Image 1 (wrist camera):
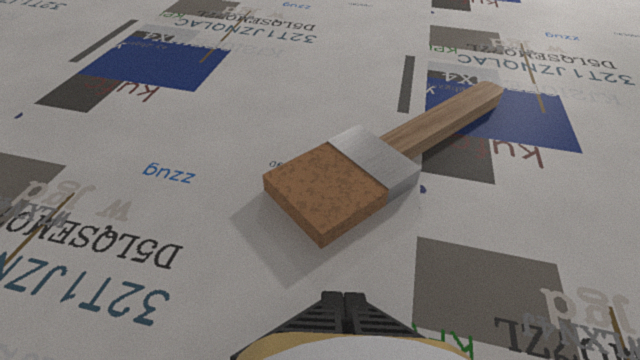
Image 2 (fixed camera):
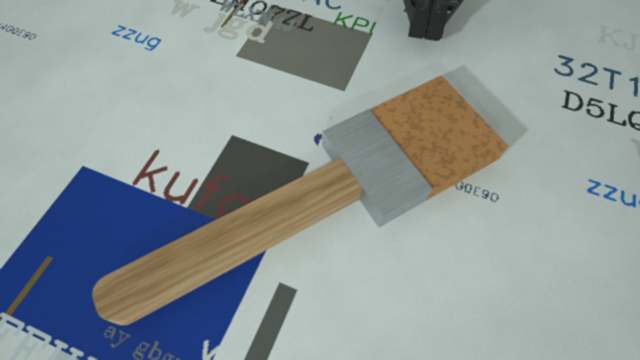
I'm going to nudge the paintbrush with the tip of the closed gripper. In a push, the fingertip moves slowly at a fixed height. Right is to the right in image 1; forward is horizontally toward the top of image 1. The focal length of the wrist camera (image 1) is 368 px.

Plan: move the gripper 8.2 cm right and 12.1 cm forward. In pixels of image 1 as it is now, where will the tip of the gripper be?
[461, 127]

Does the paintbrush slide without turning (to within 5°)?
Yes
